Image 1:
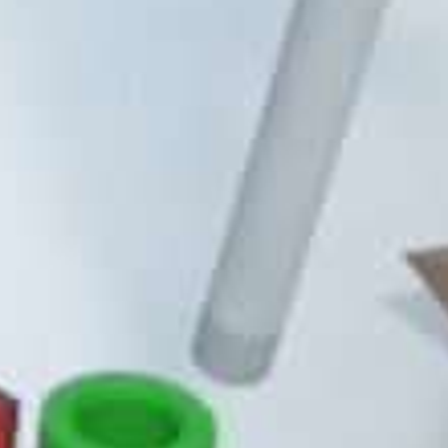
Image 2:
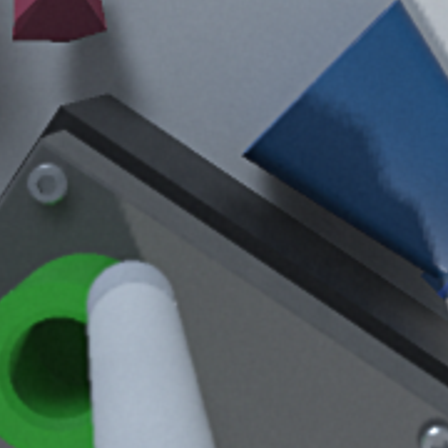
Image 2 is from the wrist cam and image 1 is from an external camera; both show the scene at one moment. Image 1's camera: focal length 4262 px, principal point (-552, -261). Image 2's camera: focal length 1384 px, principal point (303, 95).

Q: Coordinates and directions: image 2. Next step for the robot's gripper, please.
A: Tilt the held part's back end 10° to the left and 6° toward the top of the picture, pivoting on its leading end. Shift the held part 12.0 mm to the left and 11.8 mm toward the bottom of the picture. Then push it straight in.
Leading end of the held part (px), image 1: (229, 363)
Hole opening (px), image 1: (128, 419)
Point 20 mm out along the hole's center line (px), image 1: (138, 310)
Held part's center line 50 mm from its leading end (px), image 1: (304, 121)
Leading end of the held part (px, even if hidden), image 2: (130, 301)
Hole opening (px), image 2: (58, 370)
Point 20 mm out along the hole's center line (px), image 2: (32, 404)
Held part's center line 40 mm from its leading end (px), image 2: (146, 400)
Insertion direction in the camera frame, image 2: [0.00, -0.04, 1.00]
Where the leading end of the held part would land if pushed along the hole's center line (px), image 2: (136, 293)
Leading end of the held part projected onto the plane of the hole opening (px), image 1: (225, 400)
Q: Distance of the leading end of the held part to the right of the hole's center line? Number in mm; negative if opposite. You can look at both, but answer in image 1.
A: 14.5
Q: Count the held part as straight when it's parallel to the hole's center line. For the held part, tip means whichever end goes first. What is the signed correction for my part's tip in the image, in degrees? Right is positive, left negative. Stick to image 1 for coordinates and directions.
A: 8°
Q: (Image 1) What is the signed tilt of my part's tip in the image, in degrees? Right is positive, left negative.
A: -8°
